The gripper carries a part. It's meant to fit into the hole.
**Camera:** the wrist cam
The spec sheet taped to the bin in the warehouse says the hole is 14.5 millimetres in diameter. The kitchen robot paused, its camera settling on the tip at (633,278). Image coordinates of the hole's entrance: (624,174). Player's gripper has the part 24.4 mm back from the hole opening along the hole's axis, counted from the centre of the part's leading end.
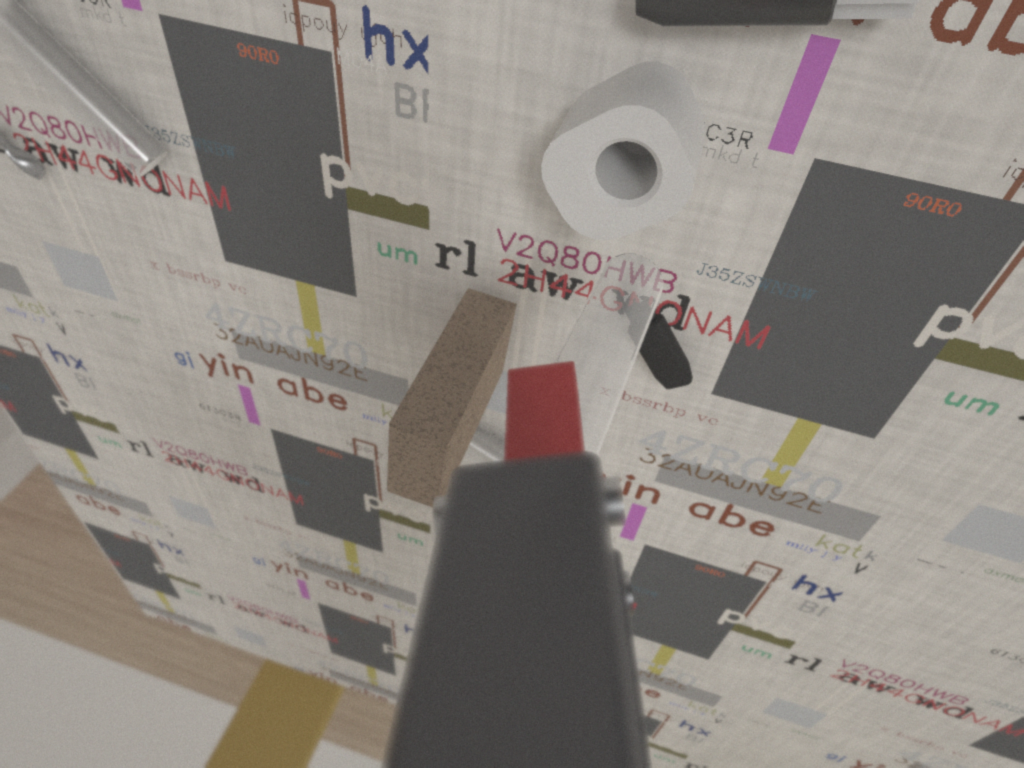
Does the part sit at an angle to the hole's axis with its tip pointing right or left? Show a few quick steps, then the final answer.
Tip at (633,278)
30 mm back along its center line: (594,363)
If it were straight, that would be at (605,370)
The difference has a component of 12.4 px left
At about 5.4 px/mm, that's 12.4 / 5.4 = 2.3 mm
Its rear end leans asin(2.3 / 30) = 4° that way, so its tip points right
Answer: Right

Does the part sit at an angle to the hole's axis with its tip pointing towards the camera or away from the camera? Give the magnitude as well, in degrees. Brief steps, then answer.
Tip at (633,278)
30 mm back along its center line: (594,363)
If it were straight, that would be at (605,370)
The difference has a component of 2.6 px towards the camera
At about 3.92 px/mm, that's 2.6 / 3.92 = 0.7 mm
Its rear end leans asin(0.7 / 30) = 1° that way, so its tip points away from the camera
Answer: 1 deg away

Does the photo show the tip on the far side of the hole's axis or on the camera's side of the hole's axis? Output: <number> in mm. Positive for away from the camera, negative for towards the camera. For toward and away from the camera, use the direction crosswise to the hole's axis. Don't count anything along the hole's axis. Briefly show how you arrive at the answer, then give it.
Tip at (633,278), hole at (624,174)
Gap along the axis ≈ 24.4 mm
Pushed straight in, it lands at (650,221)
Its miss has a component of 37.2 px away from the camera
Scale that way ≈ 3.88 px/mm
Offset = 37.2 / 3.88 = 9.6 mm
Answer: 9.6

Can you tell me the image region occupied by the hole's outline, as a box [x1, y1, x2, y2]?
[594, 143, 656, 202]
